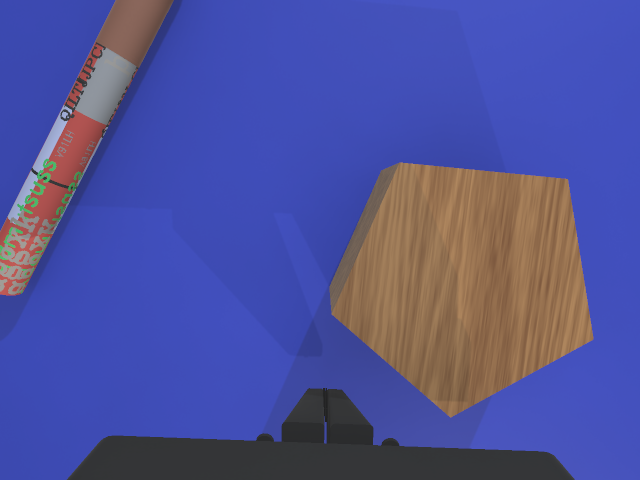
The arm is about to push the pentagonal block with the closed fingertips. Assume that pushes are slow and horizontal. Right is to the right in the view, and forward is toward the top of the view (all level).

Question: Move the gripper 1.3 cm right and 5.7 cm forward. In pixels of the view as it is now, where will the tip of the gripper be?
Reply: (359, 250)

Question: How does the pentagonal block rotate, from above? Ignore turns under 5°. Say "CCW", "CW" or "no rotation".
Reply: CW

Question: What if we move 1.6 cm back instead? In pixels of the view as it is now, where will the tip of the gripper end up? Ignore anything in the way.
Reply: (324, 433)

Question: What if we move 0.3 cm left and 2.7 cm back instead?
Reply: (316, 458)

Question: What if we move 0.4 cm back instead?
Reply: (324, 404)
